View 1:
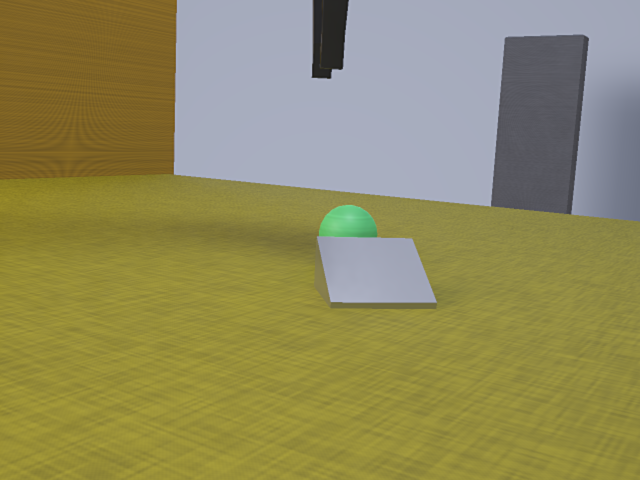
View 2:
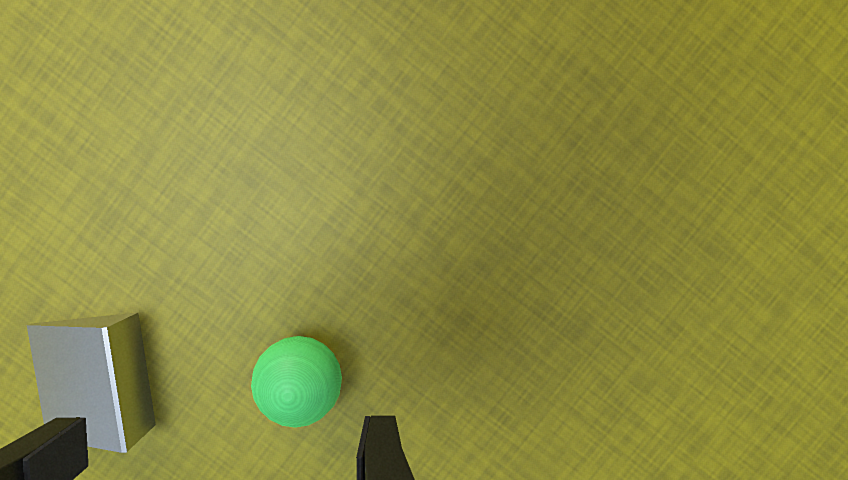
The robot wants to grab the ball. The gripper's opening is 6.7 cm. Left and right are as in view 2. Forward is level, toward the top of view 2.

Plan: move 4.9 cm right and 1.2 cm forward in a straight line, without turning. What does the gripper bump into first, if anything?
Nothing
